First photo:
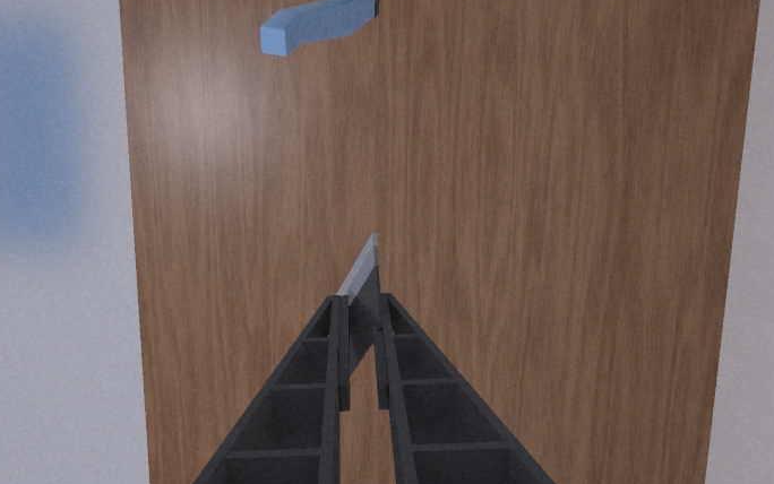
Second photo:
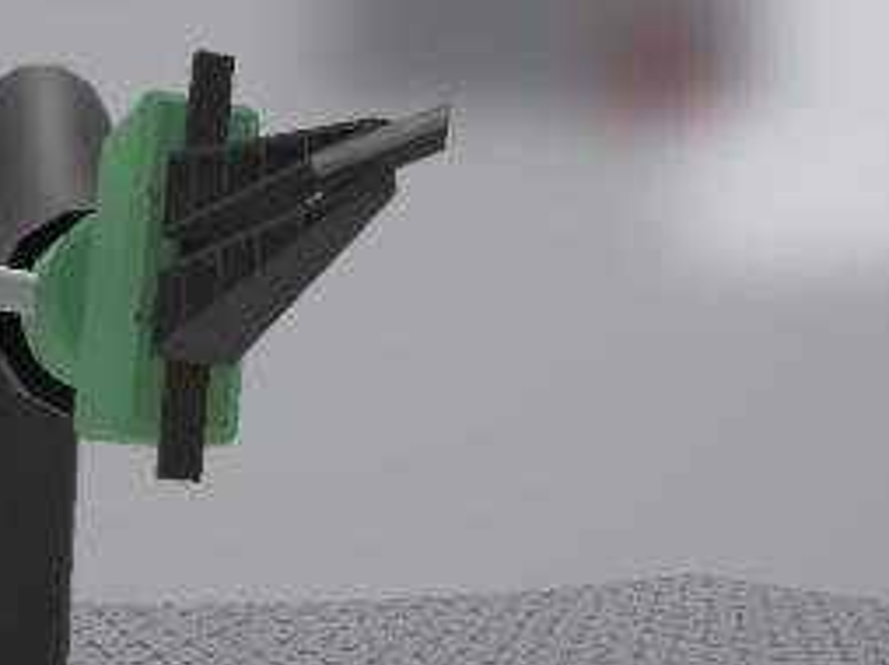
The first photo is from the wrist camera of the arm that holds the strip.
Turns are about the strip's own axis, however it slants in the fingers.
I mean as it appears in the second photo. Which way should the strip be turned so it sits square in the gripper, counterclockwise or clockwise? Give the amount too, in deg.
25° clockwise

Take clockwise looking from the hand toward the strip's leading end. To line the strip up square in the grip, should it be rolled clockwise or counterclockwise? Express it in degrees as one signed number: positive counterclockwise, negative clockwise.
25

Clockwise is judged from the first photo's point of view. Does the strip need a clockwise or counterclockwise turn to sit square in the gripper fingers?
Counterclockwise

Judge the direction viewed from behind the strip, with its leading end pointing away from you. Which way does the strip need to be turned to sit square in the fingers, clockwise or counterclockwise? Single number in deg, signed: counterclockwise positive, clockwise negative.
25
